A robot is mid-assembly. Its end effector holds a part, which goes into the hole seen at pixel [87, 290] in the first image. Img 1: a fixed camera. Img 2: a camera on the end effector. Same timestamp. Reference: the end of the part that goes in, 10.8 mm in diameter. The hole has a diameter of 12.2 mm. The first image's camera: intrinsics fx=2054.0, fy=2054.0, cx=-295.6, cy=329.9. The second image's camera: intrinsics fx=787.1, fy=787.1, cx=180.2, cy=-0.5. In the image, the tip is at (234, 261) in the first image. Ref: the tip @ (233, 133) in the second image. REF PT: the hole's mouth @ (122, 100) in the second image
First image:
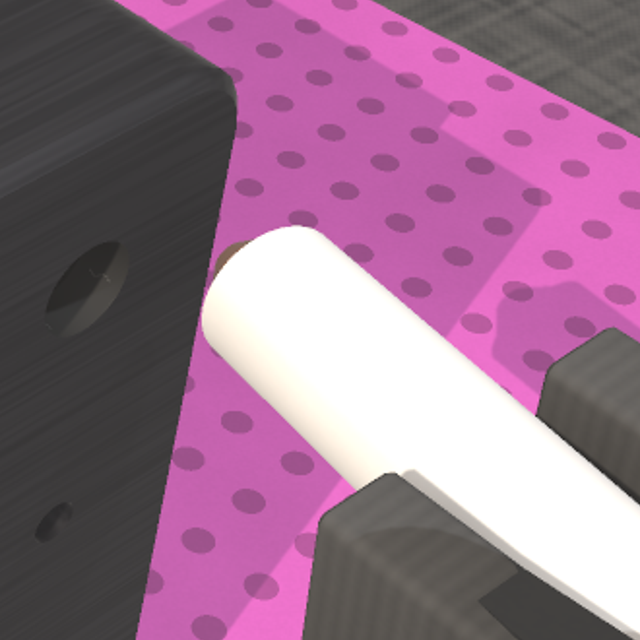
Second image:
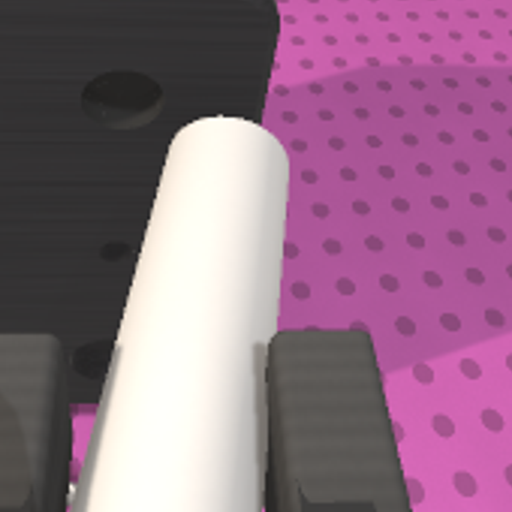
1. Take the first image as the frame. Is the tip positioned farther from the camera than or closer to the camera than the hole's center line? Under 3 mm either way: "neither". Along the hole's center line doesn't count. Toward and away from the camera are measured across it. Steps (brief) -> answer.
The first image: tip at (234, 261), hole at (87, 290)
The second image: tip at (233, 133), hole at (122, 100)
Let g be the gap along the axis, d the offset away from the first image's camera, and s the offset downward in the first image
s ≈ -11.6 mm
In the first image it looks 10.3 mm out along the axis: 0.87 g + 0.49 d + 0.01 s = 10.3
In the second image it looks 15.6 mm across the axis (right is positive): 0.64 d - 0.77 s = 15.6
Solving: g = 6.1 mm, d = 10.4 mm
=> farther

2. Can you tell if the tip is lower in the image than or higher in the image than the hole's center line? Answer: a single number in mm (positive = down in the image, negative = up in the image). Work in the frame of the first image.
-11.6

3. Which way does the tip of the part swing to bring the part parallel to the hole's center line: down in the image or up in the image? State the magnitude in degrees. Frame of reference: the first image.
6 degrees down

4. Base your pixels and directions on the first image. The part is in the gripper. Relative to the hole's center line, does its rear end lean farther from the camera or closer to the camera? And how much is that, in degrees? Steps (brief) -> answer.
If it were straight, the part would be seen about 64° from end-on
It's seen about 50° from end-on
Its rear end leans 64 - 50 = 14° closer to the camera, so its tip points farther from the camera
=> 14 degrees closer
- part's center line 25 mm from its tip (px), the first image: (378, 394)
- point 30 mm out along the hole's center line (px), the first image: (303, 455)
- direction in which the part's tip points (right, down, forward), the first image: [-0.37, -0.55, 0.75]
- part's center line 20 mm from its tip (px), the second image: (214, 242)
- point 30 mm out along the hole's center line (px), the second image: (123, 287)
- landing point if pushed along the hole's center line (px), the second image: (228, 101)
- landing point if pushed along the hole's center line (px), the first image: (191, 230)

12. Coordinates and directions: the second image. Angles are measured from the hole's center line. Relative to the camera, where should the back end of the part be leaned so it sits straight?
Away from the camera

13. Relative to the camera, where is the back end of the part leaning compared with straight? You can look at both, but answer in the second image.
Toward the camera
